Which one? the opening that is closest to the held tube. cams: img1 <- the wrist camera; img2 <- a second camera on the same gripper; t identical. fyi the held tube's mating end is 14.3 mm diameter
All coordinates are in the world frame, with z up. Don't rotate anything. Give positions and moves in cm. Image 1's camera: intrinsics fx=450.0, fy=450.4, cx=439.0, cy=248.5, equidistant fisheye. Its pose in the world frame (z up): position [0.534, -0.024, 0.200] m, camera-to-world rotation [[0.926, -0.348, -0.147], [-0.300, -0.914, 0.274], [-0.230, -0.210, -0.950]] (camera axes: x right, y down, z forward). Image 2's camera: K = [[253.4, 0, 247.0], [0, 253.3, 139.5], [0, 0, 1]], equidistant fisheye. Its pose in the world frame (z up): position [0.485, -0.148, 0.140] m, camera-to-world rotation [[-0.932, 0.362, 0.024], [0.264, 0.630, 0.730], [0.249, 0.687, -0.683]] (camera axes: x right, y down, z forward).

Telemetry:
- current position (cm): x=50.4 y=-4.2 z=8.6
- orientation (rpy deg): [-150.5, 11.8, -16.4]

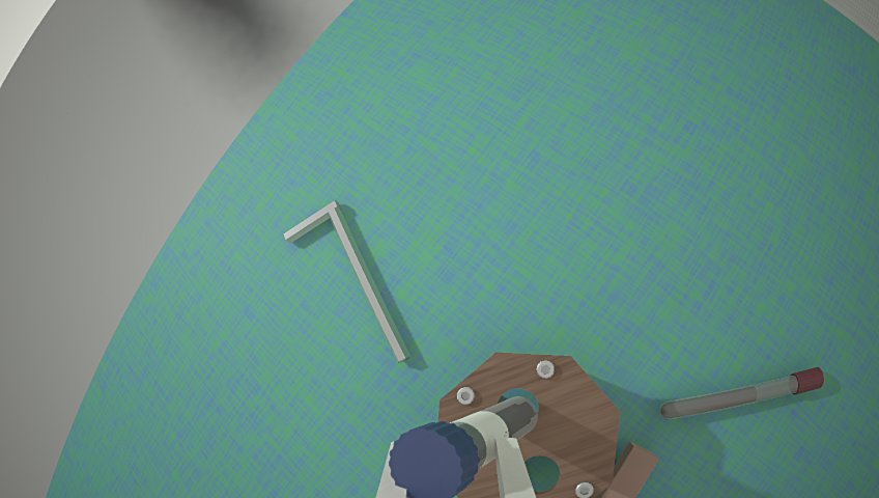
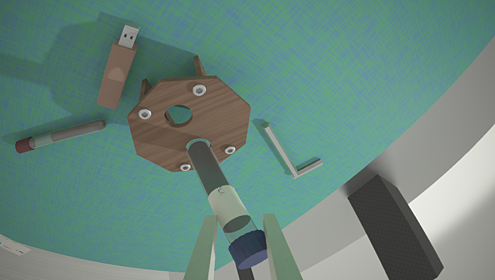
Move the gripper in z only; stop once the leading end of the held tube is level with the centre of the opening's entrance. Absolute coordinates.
x=50.4 y=-4.2 z=8.4
